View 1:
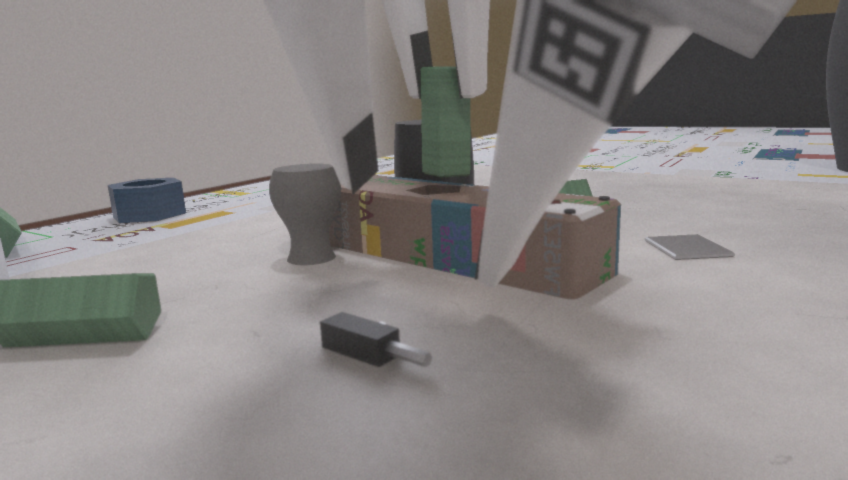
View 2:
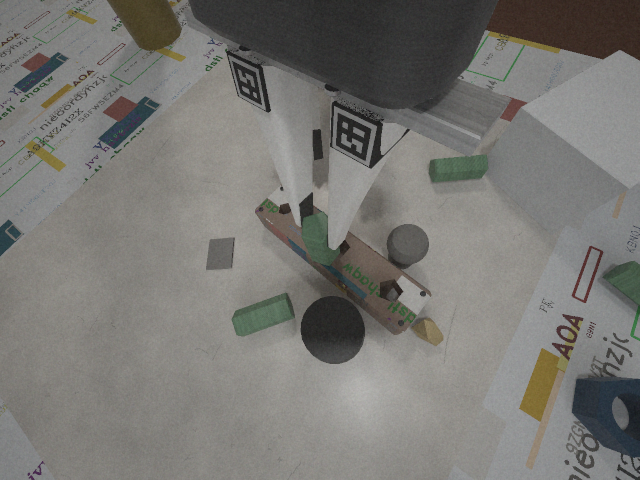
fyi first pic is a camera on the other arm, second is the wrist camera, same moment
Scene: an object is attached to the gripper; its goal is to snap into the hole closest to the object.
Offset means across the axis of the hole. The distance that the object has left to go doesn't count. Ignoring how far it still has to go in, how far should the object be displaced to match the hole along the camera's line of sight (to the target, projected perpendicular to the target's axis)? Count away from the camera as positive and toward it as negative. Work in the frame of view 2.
+6.1 mm

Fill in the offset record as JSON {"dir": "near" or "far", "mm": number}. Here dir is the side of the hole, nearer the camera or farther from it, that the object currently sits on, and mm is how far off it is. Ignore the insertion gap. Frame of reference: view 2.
{"dir": "near", "mm": 6.1}

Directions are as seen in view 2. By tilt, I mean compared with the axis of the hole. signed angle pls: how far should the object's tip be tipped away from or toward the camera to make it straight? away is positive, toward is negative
+2°

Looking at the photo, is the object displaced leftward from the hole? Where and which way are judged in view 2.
Yes

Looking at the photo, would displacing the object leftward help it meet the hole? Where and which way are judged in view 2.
No
